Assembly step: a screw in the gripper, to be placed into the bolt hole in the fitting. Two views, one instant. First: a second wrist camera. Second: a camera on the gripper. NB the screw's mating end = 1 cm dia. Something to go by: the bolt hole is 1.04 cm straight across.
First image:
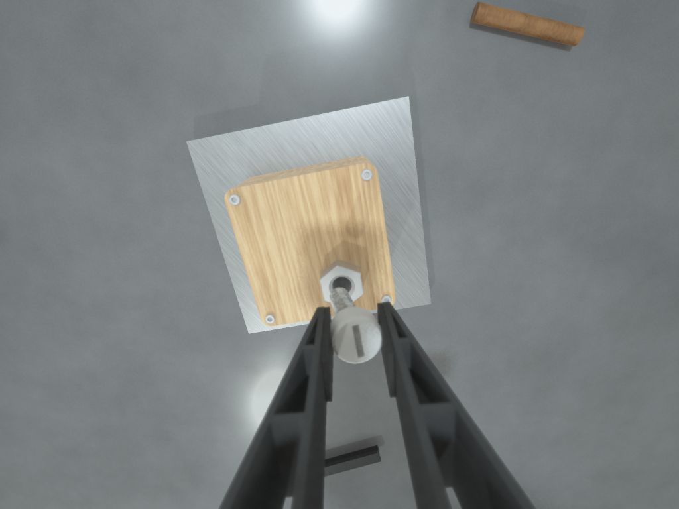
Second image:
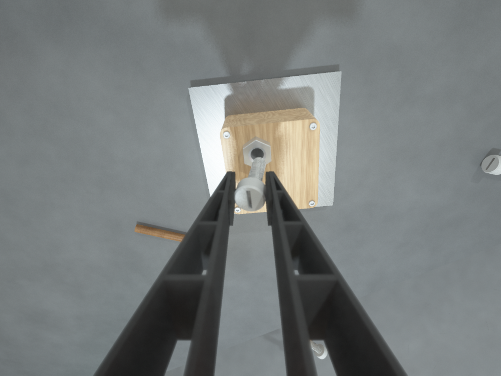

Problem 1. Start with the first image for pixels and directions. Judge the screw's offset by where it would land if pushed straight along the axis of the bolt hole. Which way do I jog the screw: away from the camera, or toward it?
away

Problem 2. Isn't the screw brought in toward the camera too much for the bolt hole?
Yes

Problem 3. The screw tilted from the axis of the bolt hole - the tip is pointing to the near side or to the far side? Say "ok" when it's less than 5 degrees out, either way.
Far side

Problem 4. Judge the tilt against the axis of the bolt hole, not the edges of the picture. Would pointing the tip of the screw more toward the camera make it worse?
No

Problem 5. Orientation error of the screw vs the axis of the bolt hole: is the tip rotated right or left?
Left
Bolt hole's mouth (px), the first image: (341,287)
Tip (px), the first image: (339,296)
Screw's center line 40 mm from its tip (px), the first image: (355,334)
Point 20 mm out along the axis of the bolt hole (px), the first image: (342,306)
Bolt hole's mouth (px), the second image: (257,155)
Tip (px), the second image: (259,163)
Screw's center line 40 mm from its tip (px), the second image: (250,194)
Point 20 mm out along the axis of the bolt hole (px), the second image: (257,165)
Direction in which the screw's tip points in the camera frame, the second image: [0.16, -0.55, 0.82]
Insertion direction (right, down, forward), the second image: [0.00, -0.48, 0.88]
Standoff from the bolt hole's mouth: 12.4 mm
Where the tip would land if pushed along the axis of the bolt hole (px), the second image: (259,156)
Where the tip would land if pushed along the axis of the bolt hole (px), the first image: (339,285)

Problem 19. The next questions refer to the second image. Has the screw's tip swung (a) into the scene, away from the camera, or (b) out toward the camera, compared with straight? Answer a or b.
b

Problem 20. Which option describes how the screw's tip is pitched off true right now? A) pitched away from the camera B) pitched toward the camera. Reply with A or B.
B

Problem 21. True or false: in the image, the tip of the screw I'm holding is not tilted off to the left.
True

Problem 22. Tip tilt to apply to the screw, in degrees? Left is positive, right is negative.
+10°
